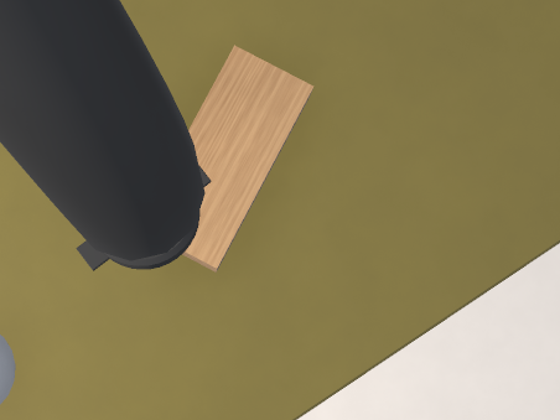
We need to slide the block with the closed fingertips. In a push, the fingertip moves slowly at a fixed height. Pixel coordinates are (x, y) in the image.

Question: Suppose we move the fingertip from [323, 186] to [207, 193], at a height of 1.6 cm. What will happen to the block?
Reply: It slides, and turns clockwise by about 25° (seen from above).
